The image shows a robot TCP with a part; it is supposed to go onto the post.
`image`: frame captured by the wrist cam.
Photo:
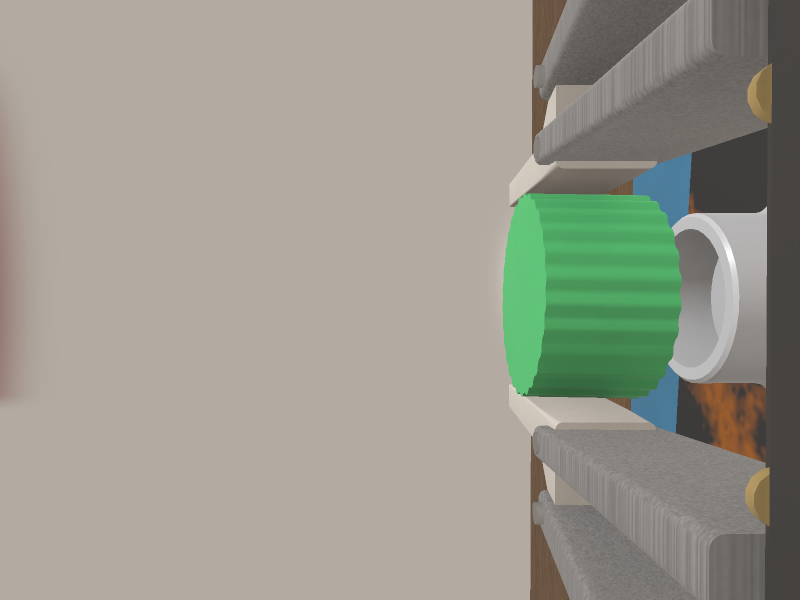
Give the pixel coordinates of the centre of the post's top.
(686, 298)
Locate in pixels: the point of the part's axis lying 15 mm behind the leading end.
(576, 295)
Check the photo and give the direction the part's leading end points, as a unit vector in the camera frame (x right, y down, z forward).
[1.00, 0.02, 0.01]
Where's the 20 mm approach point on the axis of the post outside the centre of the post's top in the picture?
(613, 298)
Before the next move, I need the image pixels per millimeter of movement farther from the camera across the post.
1.8
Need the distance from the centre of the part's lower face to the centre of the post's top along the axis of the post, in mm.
16.7
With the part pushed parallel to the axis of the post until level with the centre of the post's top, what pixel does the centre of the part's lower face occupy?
(696, 296)
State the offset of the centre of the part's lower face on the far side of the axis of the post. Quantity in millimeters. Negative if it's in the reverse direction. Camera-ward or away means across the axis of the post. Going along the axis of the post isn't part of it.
-5.1
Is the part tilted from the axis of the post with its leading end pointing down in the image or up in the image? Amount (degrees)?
1 degree down
